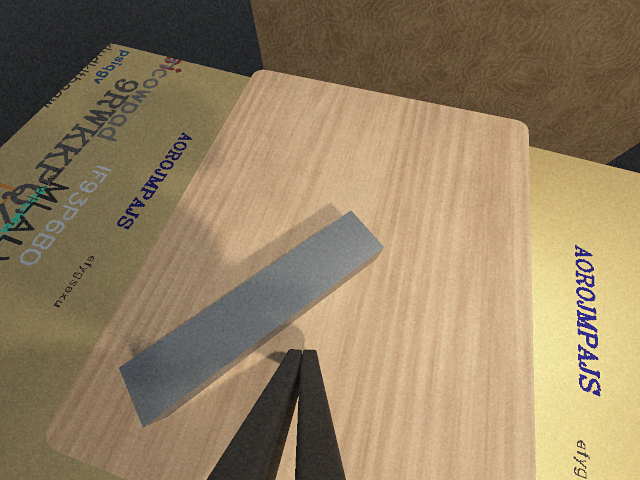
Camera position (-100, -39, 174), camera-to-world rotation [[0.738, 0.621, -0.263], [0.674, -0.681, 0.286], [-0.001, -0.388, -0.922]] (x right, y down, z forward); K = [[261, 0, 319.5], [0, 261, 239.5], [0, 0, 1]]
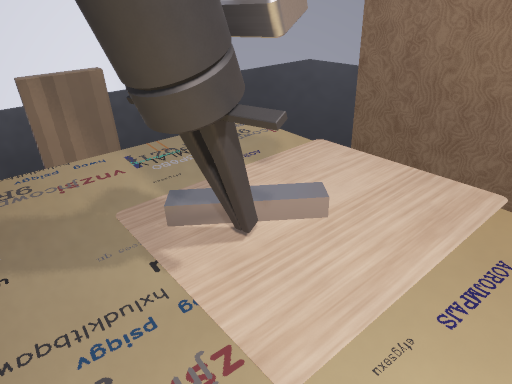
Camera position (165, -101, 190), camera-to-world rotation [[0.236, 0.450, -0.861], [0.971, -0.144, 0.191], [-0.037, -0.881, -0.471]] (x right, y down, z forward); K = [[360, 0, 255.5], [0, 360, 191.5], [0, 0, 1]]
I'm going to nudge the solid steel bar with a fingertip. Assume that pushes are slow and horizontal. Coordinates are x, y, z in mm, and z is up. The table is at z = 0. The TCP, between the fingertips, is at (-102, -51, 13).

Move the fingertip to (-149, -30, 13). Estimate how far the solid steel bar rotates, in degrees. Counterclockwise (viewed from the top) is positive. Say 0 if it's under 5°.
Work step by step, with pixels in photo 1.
The push goes from (302, 364) to (271, 281).
In photo 1, it goes mostly up.
The center of mass is at (266, 305).
The push's line passes right of the center of mass.
Pushing up, right of the center of mass, turns it counterclockwise.
Answer: 23
